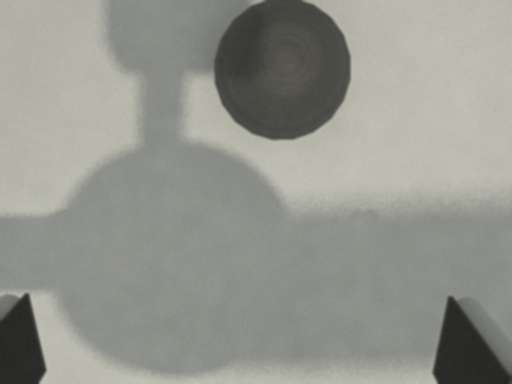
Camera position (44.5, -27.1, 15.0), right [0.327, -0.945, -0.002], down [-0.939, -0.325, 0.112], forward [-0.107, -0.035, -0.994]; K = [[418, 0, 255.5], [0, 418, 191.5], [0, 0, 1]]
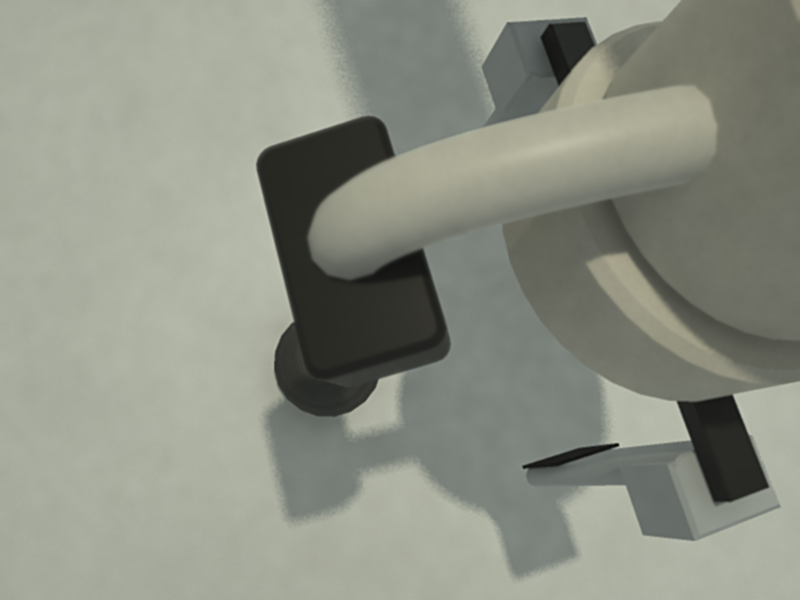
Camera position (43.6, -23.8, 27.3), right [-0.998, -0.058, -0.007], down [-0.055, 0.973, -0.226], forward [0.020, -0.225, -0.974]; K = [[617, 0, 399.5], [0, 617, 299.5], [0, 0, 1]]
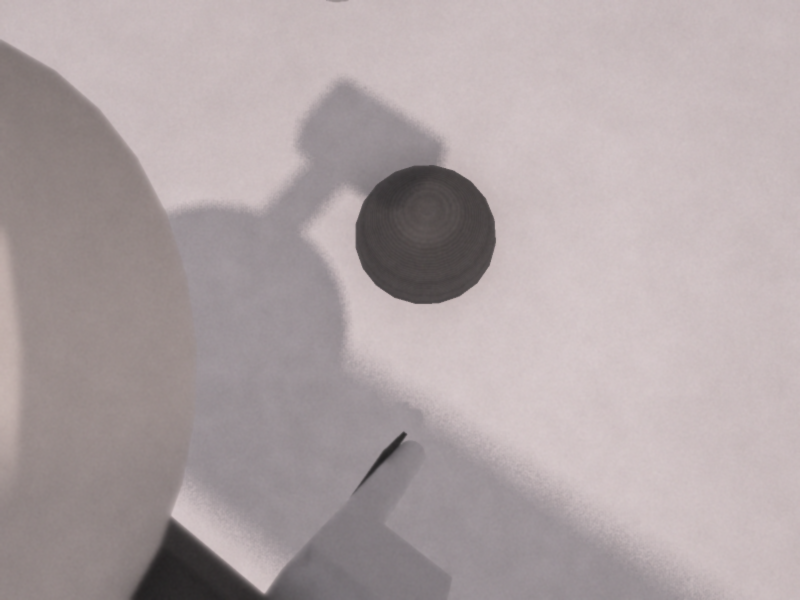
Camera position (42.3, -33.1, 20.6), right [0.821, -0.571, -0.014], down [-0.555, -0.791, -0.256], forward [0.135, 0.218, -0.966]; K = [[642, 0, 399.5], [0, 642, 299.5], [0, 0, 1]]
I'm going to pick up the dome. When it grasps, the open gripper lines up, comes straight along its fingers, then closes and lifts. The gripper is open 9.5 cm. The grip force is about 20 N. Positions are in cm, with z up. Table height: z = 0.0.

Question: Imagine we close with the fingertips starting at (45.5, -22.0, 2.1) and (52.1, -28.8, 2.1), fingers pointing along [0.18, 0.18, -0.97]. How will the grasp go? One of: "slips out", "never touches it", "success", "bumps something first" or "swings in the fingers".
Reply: slips out
